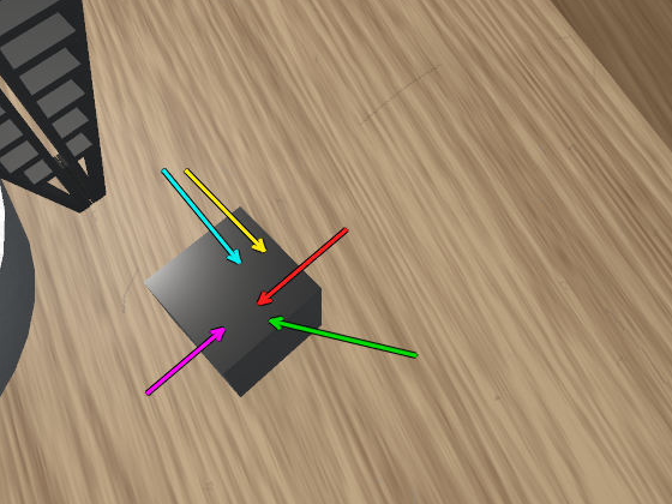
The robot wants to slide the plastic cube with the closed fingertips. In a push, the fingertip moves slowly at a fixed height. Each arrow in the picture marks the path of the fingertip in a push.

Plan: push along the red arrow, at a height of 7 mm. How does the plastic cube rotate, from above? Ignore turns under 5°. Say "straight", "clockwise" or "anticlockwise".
straight
